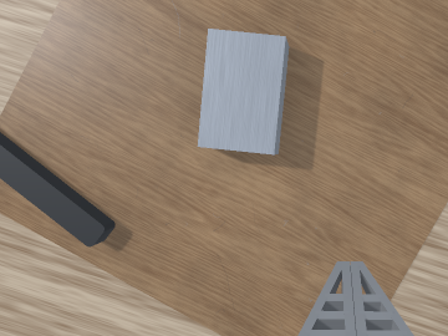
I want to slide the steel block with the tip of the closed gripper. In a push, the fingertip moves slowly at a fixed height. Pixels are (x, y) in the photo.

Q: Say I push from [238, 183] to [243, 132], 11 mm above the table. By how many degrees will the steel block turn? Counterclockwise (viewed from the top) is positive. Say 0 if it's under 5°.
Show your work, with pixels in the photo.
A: In the photo, it goes mostly up.
The center of mass is at [245, 94].
The push's line passes through the center of mass.
Pushing up, through the center of mass, slides it with almost no turn.
Answer: 0
